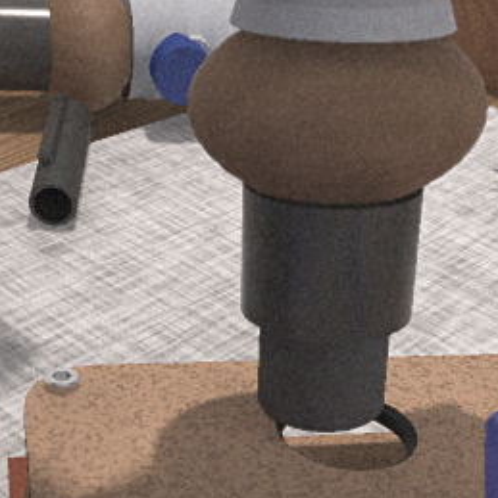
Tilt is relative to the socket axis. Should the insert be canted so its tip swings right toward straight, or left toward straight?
Left
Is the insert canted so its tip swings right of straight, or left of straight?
Right
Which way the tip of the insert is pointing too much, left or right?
It points too much to the right.
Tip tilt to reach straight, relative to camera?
4° away from the camera.
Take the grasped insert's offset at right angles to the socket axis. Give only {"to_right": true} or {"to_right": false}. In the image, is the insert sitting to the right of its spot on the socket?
{"to_right": false}
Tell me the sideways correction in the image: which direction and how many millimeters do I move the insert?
Right, 4.2 mm
